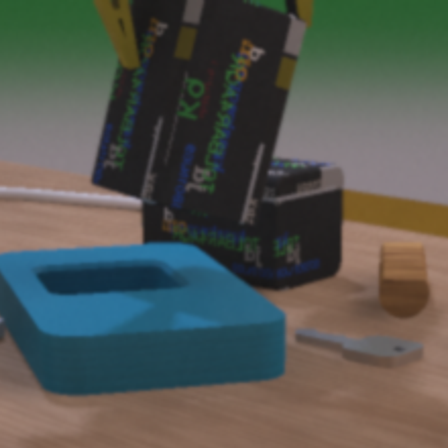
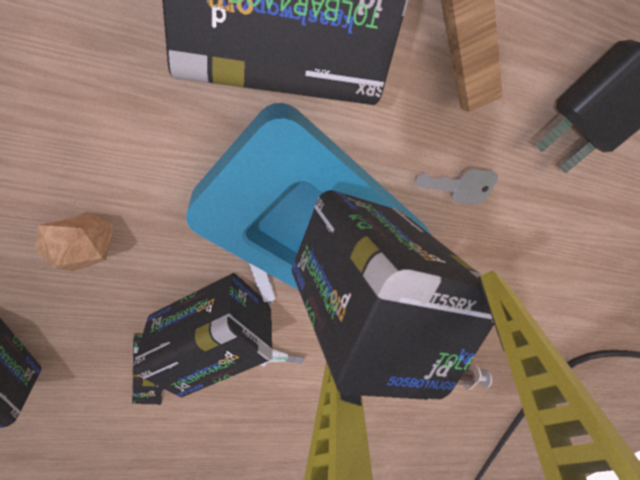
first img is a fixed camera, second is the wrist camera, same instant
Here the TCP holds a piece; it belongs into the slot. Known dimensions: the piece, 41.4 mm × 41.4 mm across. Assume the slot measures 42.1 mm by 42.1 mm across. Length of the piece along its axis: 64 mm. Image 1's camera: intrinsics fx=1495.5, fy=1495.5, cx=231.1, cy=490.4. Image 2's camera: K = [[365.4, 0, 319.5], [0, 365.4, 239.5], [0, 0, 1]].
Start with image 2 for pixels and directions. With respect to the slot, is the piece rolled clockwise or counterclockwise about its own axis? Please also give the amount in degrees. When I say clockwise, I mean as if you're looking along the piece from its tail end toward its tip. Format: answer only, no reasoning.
counterclockwise, 21°

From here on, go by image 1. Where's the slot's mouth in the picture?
(108, 276)

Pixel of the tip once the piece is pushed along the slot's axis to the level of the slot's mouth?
(173, 276)

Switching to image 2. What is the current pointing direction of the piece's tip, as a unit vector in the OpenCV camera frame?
[-0.26, -0.43, 0.86]

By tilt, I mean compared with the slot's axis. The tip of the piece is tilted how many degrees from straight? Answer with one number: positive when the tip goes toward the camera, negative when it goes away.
-12°

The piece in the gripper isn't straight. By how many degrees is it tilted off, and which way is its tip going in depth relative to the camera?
12°, tip away from the camera

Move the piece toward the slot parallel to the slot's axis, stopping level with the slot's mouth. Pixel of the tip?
(339, 212)

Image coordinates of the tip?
(348, 243)

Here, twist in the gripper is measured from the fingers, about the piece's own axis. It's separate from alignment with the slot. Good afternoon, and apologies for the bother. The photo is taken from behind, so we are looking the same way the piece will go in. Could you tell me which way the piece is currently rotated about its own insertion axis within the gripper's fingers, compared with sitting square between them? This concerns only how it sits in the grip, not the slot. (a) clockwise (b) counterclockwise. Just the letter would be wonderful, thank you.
b

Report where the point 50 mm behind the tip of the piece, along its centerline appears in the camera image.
(401, 314)

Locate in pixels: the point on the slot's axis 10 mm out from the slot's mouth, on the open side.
(304, 246)

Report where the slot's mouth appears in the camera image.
(302, 232)

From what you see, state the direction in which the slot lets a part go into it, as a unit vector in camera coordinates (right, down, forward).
[-0.12, -0.65, 0.75]

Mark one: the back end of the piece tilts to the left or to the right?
right

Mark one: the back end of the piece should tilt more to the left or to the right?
left

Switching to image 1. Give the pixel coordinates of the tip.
(172, 205)

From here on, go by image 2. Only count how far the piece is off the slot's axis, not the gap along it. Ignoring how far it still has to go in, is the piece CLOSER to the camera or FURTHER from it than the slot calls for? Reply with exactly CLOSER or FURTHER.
CLOSER

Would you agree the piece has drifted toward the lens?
Yes

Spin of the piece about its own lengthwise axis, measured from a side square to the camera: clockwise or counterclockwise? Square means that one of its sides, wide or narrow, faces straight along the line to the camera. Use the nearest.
counterclockwise

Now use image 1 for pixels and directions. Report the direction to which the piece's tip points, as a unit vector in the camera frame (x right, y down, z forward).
[-0.25, 0.95, 0.21]

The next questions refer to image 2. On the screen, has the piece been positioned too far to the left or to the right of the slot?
It has been positioned too far to the right.

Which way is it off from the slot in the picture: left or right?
Right

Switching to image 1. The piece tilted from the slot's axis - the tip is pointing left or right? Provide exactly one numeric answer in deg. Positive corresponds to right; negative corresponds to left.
-15
